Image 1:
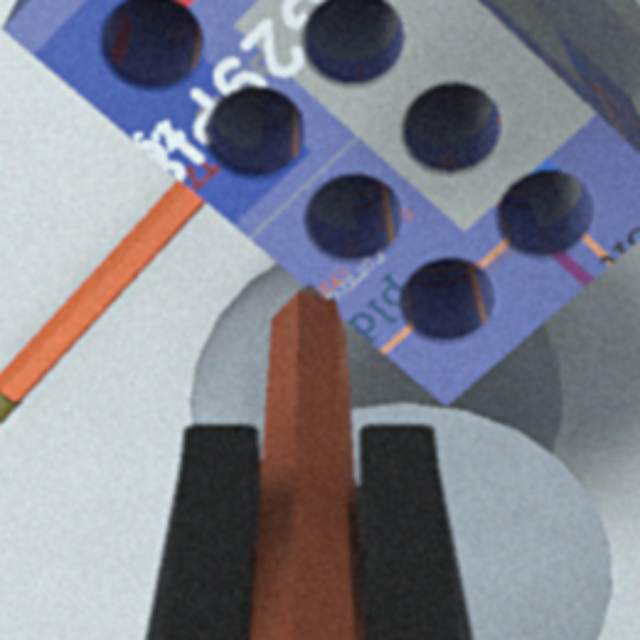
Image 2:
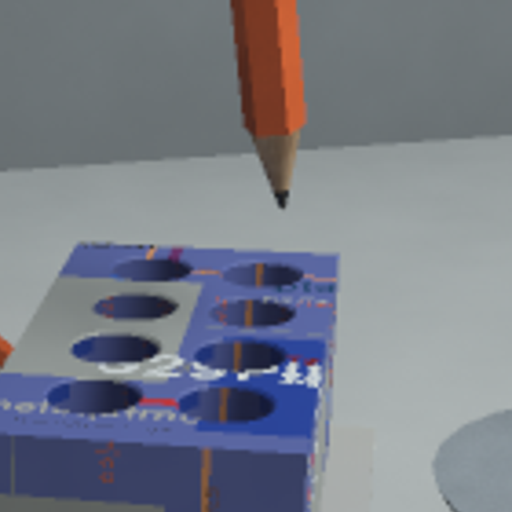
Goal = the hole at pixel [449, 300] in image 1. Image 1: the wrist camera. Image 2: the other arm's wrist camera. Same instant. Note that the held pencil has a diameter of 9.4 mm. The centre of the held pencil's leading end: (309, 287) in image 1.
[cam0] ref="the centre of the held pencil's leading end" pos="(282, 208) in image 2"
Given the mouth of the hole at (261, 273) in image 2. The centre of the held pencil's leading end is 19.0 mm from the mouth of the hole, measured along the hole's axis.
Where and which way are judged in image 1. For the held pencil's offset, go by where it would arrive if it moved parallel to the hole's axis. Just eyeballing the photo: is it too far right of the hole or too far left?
It's too far left.

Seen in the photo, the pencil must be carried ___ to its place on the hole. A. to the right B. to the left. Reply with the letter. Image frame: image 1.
A

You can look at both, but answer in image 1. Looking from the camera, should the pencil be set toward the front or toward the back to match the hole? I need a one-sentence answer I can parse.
It should be set toward the back.

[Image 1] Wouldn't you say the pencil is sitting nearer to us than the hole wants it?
Yes

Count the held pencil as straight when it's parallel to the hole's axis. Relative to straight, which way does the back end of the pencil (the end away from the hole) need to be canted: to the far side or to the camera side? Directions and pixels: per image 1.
Far side

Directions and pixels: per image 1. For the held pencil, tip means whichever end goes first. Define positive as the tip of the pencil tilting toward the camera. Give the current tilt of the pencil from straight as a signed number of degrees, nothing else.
-11
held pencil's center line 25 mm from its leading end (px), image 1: (309, 363)
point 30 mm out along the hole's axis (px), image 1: (474, 424)
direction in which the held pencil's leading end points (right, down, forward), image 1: [0.00, -0.16, 0.99]
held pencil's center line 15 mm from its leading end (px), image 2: (274, 116)
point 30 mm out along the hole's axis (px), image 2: (268, 100)
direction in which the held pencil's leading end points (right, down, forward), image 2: [0.16, 0.84, 0.52]
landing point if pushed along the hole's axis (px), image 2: (277, 323)
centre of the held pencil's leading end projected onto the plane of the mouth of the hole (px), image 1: (306, 218)

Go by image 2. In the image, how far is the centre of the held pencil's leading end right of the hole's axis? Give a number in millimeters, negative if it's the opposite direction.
+3.0

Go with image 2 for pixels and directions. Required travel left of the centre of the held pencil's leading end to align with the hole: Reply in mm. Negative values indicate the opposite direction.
+3.0
